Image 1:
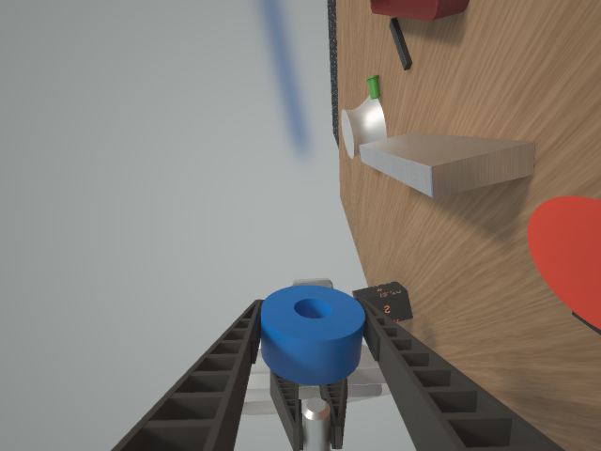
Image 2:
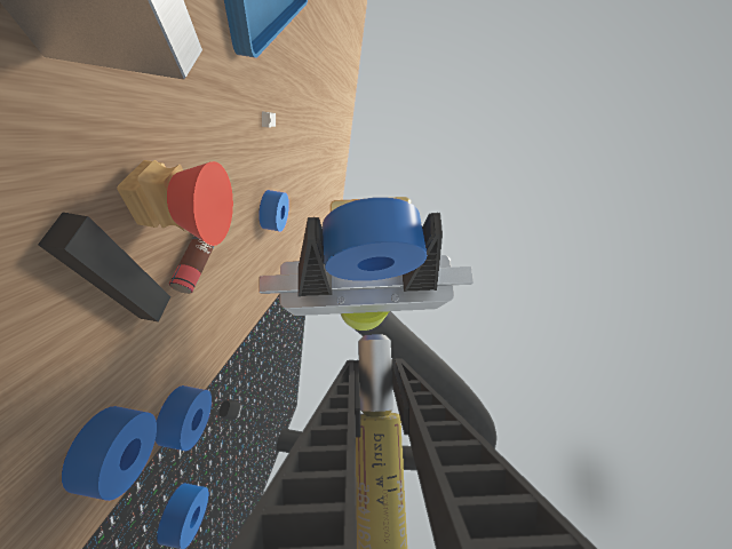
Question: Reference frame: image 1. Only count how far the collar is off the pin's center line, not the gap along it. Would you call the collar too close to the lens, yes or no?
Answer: Yes

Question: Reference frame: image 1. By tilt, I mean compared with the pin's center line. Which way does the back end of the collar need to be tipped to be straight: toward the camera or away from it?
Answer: The back end needs to be tipped away from the camera.

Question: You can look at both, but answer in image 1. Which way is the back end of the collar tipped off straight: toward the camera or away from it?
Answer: The back end is tipped toward the camera.

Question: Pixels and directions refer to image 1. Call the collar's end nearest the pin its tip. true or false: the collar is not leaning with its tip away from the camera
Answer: false

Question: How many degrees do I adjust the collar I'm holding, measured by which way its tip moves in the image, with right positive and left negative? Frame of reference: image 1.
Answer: 4°

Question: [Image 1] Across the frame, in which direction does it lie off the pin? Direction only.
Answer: left

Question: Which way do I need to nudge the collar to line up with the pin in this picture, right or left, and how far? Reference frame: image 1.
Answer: Right, 1.8 mm

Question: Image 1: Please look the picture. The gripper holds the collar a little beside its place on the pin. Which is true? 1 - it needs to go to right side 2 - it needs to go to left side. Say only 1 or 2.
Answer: 1
